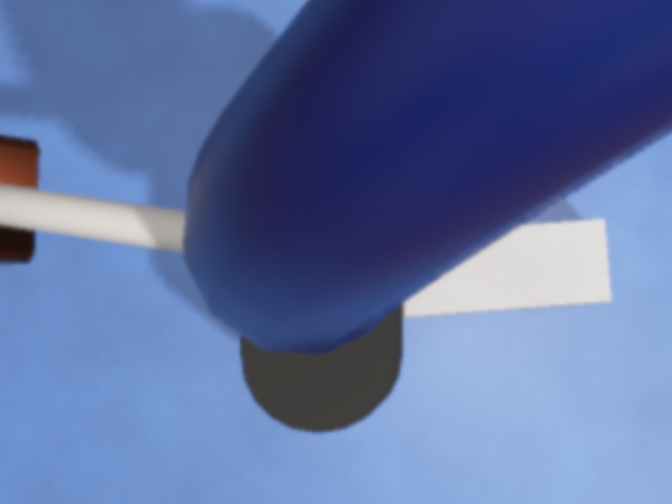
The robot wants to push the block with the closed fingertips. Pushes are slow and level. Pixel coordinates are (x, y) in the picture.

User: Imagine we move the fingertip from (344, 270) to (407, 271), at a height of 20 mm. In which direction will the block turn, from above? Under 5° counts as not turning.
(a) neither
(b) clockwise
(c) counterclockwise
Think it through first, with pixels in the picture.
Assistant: In the picture, it goes mostly right.
The center of mass is at (499, 270).
The push's line passes through the center of mass.
Pushing right, through the center of mass, slides it with almost no turn.
Answer: a
